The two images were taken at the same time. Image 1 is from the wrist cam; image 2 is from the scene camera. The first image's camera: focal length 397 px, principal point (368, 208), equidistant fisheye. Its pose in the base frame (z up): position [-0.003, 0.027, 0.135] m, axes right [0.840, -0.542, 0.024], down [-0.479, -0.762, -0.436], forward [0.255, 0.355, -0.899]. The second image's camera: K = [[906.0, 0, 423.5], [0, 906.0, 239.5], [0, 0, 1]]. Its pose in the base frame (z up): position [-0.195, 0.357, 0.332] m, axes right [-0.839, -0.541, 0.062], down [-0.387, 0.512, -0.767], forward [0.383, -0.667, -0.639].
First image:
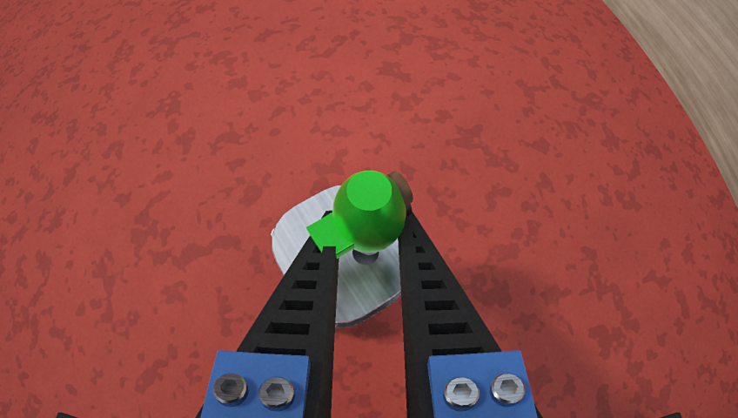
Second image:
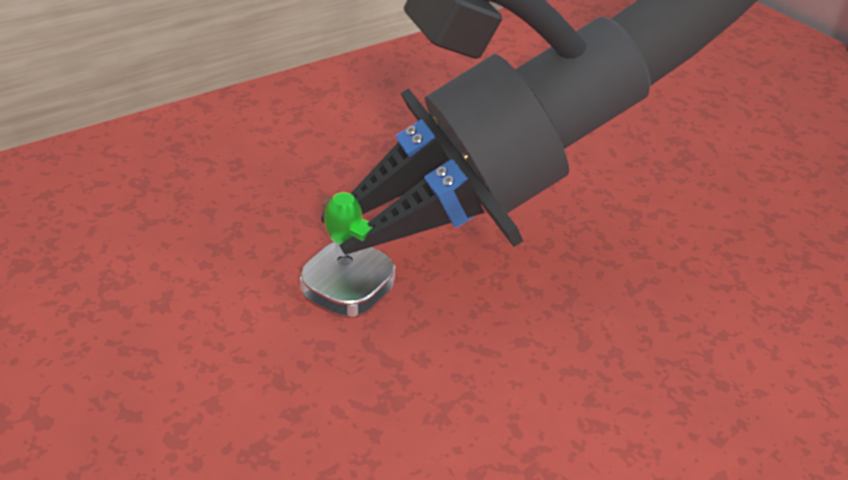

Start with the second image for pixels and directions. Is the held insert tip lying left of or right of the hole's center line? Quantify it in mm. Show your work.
Leading end at (342, 251), hole at (344, 259)
Gap along the axis ≈ 5.3 mm
Pushed straight in, it lands at (342, 259)
Its miss has a component of 2.3 px left
Scale that way ≈ 1.88 px/mm
Offset = 2.3 / 1.88 = 1.2 mm
Answer: 1.2 mm left
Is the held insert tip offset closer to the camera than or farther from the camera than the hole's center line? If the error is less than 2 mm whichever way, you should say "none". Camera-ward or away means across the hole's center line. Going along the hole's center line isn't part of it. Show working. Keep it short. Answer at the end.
The second image: leading end at (342, 251), hole at (344, 259)
The first image: leading end at (369, 244), hole at (365, 252)
Let g be the gap along the axis, d the offset away from the second image's camera, and s the offset to the right in the second image
s ≈ -1.2 mm
In the second image it looks 4.4 mm out along the axis: 0.75 g + 0.66 d = 4.4
In the first image it looks 1.0 mm across the axis (right is positive): 0.95 d - 0.31 s = 1.0
Solving: g = 5.3 mm, d = 0.7 mm
Answer: none
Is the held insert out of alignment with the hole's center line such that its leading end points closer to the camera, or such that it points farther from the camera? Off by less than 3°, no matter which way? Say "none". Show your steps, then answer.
Leading end at (342, 251)
30 mm back along its center line: (343, 207)
If it were straight, that would be at (342, 207)
The difference has a component of 0.8 px closer to the camera
At about 1.2 px/mm, that's 0.8 / 1.2 = 0.7 mm
Its upper end leans asin(0.7 / 30) = 1° that way, so its leading end points farther from the camera
Answer: none
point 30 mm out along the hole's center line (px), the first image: (367, 213)
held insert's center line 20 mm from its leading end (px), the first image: (369, 217)
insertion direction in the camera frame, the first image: [-0.02, 0.44, 0.90]
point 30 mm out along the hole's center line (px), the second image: (345, 216)
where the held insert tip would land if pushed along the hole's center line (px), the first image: (368, 249)
